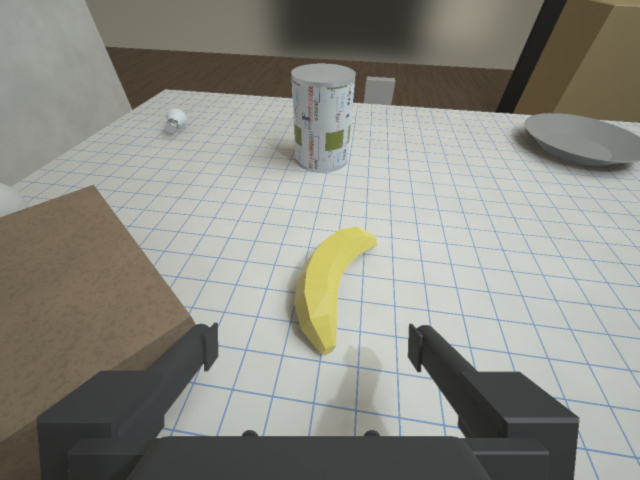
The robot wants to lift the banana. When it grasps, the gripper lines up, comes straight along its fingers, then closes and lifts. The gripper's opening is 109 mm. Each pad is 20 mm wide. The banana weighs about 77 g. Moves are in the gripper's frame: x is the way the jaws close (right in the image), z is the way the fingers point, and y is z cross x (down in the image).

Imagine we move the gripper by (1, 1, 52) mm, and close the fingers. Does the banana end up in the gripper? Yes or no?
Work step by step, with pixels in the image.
Open fingertips: (242, 311) and (386, 312)
Their height above the table: 15 mm
Way in: clear.
The fingers overlap it by 15 mm from their tips.
Width at the pads: 29 mm
Once gripped, the pads press on it about 10° from head-on.
Weight: about 77 g
Center of mass: (330, 271)
The pads can hold that.
Answer: Yes
